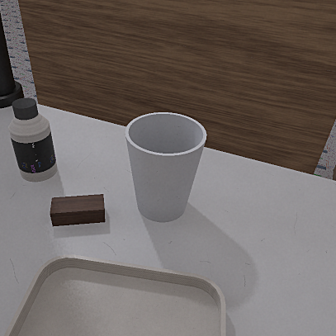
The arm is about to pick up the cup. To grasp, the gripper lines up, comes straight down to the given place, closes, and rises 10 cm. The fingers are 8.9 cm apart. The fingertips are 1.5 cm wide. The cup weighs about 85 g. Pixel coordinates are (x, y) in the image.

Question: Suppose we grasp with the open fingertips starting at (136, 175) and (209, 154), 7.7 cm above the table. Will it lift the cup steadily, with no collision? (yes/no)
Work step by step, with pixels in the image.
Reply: Way in: clear.
The fingers overlap it by 2.9 cm from their tips.
Width at the pads: 8.0 cm
Once gripped, the pads press on it about 20° from head-on.
Weight: about 85 g
Center of mass: (163, 173), 2.2 cm horizontally from the middle of where it's gripped
The pads can hold that.
Answer: yes
